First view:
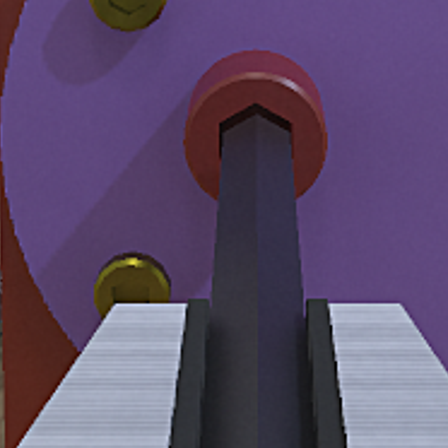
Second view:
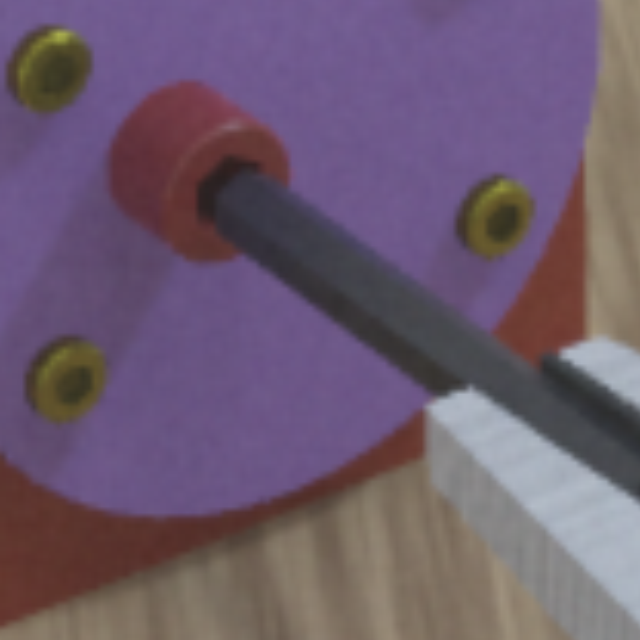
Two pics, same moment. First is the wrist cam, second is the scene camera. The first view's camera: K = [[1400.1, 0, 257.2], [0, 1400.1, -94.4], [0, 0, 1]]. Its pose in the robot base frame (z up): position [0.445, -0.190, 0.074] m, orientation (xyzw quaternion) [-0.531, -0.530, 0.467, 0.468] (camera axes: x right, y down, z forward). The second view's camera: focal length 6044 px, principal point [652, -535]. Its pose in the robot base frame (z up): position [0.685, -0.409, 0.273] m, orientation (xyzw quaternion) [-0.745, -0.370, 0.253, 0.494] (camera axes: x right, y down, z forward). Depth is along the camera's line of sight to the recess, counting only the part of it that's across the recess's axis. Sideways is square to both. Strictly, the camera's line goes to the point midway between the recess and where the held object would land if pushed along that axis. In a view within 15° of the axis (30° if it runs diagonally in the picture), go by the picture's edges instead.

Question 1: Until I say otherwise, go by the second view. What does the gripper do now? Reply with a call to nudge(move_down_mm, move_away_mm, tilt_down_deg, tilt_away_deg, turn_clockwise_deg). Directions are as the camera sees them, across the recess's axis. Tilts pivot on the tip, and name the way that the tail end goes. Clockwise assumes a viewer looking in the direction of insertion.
nudge(0.1, -0.1, 0, -1, 0)
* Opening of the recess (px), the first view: [255, 143]
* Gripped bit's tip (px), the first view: [256, 149]
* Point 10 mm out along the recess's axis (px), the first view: [255, 182]
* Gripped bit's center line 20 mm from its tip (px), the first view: [256, 241]
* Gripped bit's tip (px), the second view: [242, 203]
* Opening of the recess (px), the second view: [229, 195]
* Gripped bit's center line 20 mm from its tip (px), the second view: [387, 310]
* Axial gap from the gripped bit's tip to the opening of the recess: 1.6 mm
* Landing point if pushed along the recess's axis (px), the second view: [230, 194]
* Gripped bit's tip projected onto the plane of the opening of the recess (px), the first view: [256, 143]
